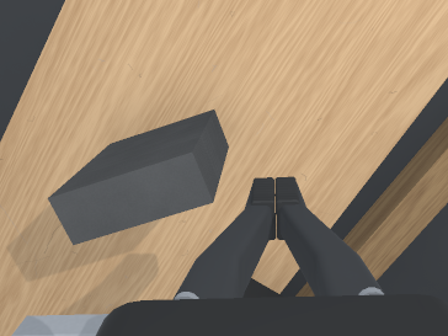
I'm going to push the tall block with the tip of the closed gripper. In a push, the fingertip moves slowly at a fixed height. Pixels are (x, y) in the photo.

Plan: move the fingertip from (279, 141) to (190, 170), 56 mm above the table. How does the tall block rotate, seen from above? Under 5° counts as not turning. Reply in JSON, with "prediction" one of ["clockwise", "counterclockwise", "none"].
{"prediction": "none"}
